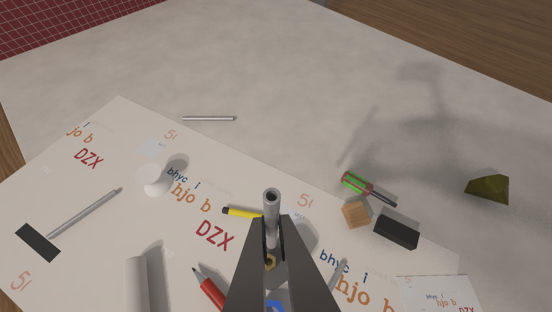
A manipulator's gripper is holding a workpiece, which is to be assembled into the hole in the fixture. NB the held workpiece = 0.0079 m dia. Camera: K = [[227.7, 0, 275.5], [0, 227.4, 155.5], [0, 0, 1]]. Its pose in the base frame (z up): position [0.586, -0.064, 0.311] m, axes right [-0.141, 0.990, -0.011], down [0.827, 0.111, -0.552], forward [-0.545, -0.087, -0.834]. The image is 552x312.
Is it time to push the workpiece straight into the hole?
Not yet. Move the workpiece 5.3 mm left. Then guide it straight in.
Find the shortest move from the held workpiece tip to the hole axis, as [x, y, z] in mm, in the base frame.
[0.8, -5.2, 0.0]
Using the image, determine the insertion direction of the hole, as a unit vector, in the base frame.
[0.00, 0.00, -1.00]
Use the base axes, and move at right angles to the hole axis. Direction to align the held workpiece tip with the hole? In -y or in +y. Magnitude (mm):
-y, 5.2 mm
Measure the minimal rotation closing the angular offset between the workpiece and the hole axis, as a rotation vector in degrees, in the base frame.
[2, 0, 0]
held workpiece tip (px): (271,243)
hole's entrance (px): (268,261)
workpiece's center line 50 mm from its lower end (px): (271,224)
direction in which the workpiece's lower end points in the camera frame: [-0.02, 0.55, 0.84]
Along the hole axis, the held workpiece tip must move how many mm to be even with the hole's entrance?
Hard to tell when looking along the axis: probably 76 to 105 mm. A look from the side would help.
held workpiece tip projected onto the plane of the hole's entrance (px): (273,261)
